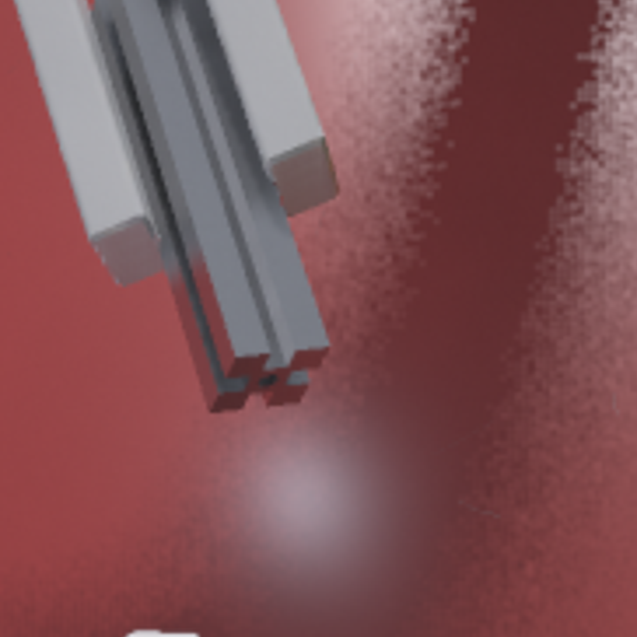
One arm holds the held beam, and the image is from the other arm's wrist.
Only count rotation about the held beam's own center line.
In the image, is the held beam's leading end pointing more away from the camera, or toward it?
Toward
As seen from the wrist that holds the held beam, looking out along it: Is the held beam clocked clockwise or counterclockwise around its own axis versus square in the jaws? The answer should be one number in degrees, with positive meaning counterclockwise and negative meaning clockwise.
+29
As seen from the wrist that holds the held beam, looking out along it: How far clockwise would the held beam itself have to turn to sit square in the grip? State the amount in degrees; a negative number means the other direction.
+29
